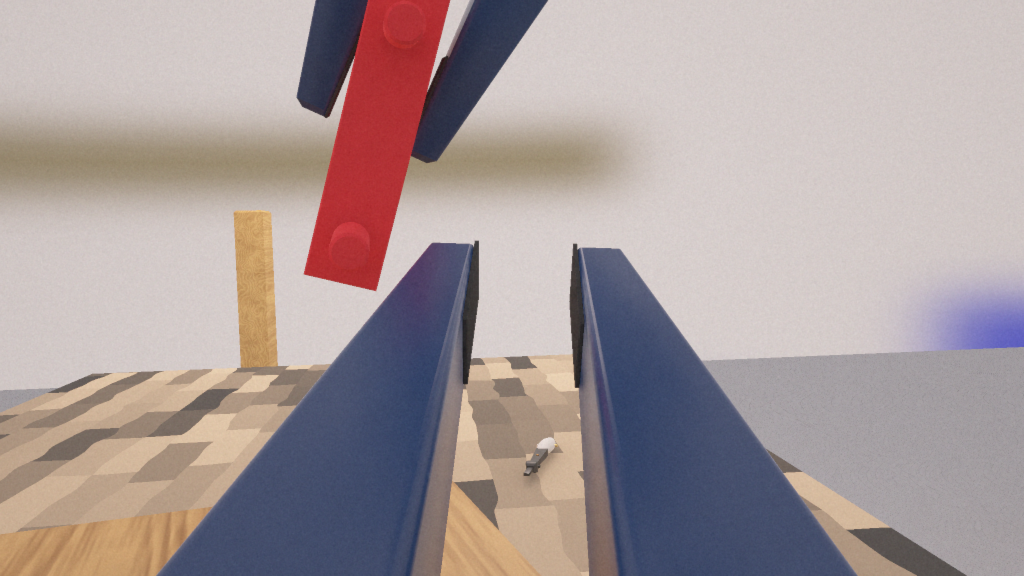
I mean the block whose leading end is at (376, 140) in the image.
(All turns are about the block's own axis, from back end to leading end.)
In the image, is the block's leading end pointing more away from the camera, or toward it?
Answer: toward
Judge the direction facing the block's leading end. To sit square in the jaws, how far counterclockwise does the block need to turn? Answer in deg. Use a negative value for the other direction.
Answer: -9
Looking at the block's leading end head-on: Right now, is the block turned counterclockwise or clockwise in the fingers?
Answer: counterclockwise
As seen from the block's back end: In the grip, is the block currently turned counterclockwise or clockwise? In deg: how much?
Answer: 9° clockwise
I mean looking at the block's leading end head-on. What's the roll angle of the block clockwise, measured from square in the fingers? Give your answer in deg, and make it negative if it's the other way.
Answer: -9
